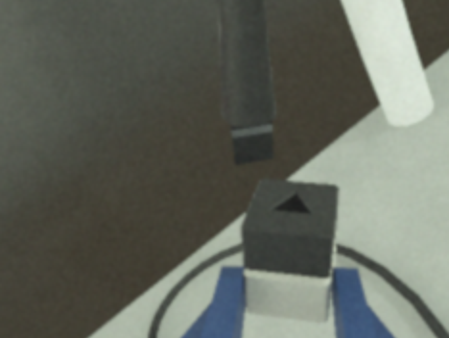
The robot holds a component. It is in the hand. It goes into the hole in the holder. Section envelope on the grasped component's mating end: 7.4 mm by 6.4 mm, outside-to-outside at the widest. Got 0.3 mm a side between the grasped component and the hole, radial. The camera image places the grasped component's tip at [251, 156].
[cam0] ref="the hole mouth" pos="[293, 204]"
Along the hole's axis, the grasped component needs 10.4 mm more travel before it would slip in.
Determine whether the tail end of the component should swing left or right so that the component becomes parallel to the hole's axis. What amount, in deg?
1° right
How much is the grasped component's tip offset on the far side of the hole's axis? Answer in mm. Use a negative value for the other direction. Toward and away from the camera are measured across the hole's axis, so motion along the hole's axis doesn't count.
1.0
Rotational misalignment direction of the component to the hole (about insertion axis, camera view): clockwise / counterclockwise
counterclockwise
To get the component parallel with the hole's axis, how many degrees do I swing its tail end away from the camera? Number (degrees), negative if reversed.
4
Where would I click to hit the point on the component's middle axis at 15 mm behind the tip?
[246, 81]
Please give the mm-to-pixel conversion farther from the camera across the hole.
2.8
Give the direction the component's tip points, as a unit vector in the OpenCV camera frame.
[0.02, 0.83, 0.56]
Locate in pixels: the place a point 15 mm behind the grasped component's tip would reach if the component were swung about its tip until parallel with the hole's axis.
[247, 79]
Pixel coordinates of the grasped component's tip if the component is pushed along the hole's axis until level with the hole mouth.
[254, 202]
